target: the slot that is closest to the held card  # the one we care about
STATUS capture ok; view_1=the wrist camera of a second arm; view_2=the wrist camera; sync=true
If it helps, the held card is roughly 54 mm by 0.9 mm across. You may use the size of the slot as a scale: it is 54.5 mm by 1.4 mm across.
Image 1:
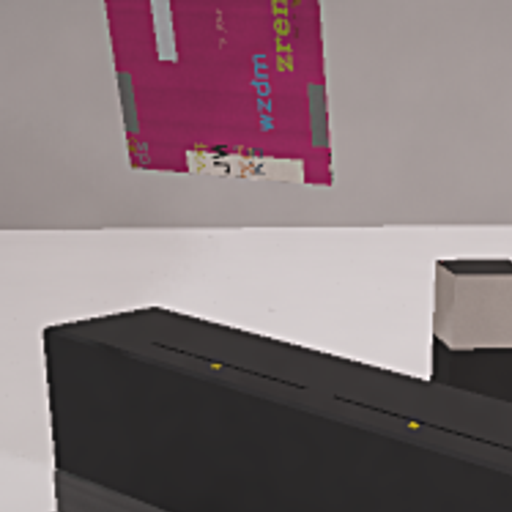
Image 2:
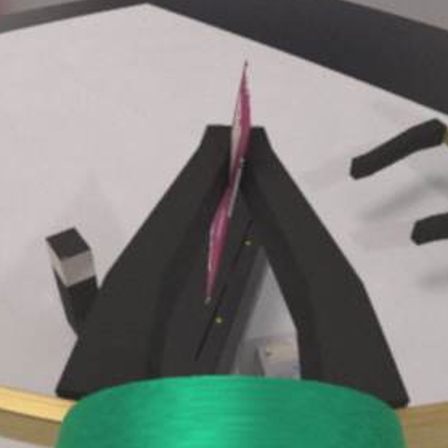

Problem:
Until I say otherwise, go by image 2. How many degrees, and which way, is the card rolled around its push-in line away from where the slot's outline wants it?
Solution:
15° counterclockwise.

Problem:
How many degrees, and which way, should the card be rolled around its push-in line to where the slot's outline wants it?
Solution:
15° clockwise.

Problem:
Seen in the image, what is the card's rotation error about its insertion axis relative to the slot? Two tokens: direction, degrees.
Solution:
anticlockwise 15

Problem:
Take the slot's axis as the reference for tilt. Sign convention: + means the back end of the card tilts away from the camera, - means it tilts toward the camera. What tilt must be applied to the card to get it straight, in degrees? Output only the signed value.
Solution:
+2

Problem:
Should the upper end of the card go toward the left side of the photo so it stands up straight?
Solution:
Yes

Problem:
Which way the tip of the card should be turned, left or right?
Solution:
It should be turned to the right.

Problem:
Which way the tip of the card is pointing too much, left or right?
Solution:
It points too much to the left.

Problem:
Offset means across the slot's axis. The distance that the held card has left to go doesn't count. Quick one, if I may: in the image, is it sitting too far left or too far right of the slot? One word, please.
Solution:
left
